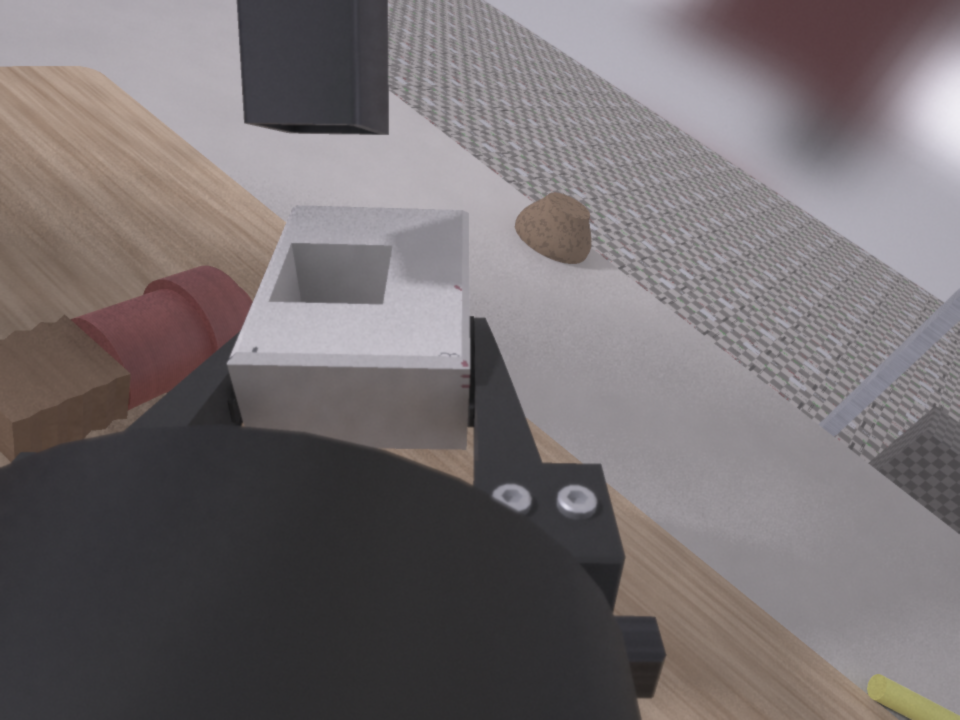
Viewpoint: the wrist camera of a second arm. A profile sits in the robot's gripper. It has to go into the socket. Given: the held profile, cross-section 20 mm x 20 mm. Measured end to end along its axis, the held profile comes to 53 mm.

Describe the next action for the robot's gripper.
Swing the profile's rear end 5 deg left and 26 deg to the near side, pivoting on its leading end. Roll it 9 deg counterclockwise, as seen from its rear end. Shift the profile 0.7 mm left and 4.9 mm to the near side. Then push it straight in.
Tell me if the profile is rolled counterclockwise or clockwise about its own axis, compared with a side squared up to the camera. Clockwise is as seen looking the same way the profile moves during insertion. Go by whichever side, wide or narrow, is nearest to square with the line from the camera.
Clockwise
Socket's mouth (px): (334, 271)
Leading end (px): (321, 129)
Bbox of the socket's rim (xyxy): [268, 242, 392, 304]
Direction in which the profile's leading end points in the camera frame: [-0.03, 0.97, 0.25]
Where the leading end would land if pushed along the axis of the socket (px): (336, 258)
